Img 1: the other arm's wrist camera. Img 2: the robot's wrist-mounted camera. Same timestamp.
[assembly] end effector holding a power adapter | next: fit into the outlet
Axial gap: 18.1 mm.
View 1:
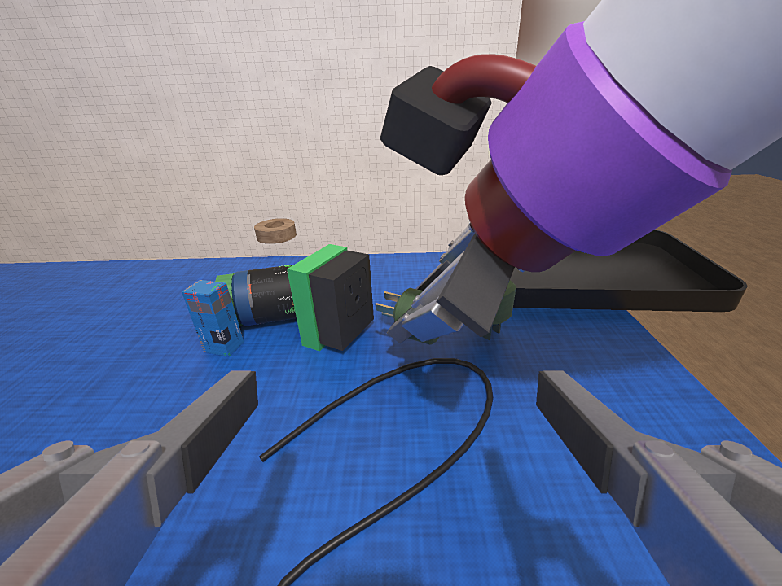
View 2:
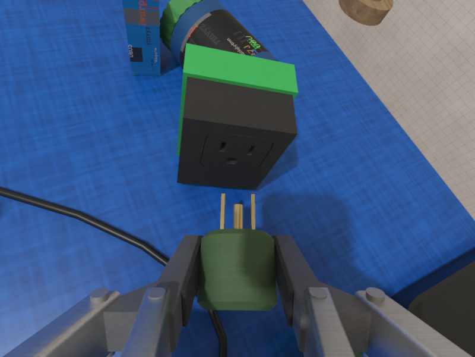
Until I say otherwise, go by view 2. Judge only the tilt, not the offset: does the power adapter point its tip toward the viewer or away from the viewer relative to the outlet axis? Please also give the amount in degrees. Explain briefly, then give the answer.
If it were straight, the power adapter would be seen about 69° from end-on
It's seen about 68° from end-on
Its tail end leans 69 - 68 = 1° toward the viewer, so its tip points away from the viewer
Final answer: 1 degree away

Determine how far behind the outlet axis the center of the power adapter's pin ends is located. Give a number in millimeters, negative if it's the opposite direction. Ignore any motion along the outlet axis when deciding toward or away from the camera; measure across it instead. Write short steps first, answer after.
View 2: tip at (238, 200), outlet at (234, 154)
View 1: tip at (381, 305), outlet at (356, 292)
Let g be the gap along the axis, d the offset away from view 2's camera, and s the offset to the right in view 2
s ≈ 1.4 mm
In view 2 it looks 20.5 mm out along the axis: 0.86 g + 0.51 d = 20.5
In view 1 it looks 5.6 mm across the axis (down is positive): 0.67 d - 0.74 s = 5.6
Solving: g = 18.0 mm, d = 9.9 mm
Final answer: 9.9

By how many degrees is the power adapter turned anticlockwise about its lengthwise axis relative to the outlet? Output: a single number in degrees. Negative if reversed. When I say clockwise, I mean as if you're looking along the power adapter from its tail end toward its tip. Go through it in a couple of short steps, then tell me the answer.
Across its tip, its midline runs from (222, 200) to (253, 200)
Matched to the outlet, that would run from (222, 198) to (253, 201)
So it's rolled about 14° anticlockwise
Final answer: 14
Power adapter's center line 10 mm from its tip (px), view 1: (393, 309)
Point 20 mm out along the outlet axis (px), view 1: (380, 297)
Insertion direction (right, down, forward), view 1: [-0.89, -0.20, 0.40]
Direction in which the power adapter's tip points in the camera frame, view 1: [-0.88, -0.21, 0.42]
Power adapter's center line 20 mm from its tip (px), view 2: (237, 244)
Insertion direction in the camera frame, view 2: [-0.01, -0.90, 0.44]
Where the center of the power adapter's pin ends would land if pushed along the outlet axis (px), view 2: (237, 165)
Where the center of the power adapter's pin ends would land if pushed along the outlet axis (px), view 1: (360, 300)
